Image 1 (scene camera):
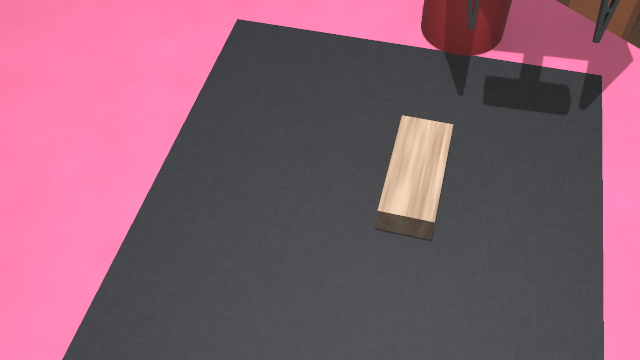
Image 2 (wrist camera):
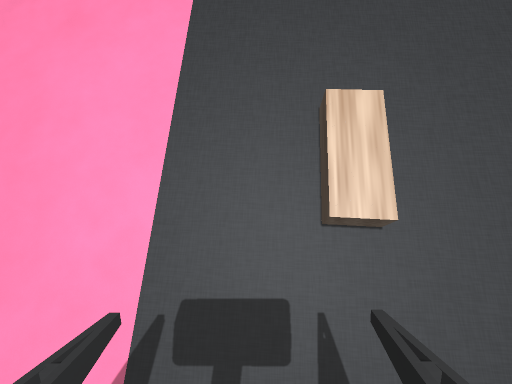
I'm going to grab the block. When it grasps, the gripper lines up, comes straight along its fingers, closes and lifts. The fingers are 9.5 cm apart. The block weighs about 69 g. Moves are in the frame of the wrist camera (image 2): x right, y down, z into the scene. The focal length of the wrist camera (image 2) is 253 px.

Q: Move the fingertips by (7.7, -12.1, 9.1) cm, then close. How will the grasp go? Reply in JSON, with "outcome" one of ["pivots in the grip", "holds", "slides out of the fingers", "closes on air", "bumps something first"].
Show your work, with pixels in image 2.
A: Open fingertips: (289, 95) and (419, 90)
Their height above the table: 3.5 cm
Way in: clear.
Between the pads: nothing. They close 1.0 cm short of it.
Answer: {"outcome": "closes on air"}
